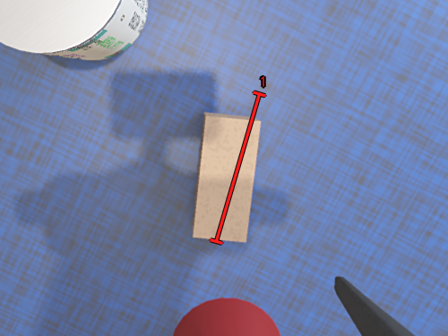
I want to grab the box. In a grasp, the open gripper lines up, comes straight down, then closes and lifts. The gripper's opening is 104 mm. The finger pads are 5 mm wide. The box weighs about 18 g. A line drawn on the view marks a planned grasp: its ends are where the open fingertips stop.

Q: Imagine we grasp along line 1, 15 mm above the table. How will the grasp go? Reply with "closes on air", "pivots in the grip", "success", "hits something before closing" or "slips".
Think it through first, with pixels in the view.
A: Open fingertips: (216, 241) and (259, 94)
Way in: clear.
The fingers overlap it by 11 mm from their tips.
Width at the pads: 82 mm
Once gripped, the pads press on it about 10° from head-on.
Weight: about 18 g
Center of mass: (224, 175), 7 mm horizontally from the middle of where it's gripped
The pads can hold that.
Answer: success
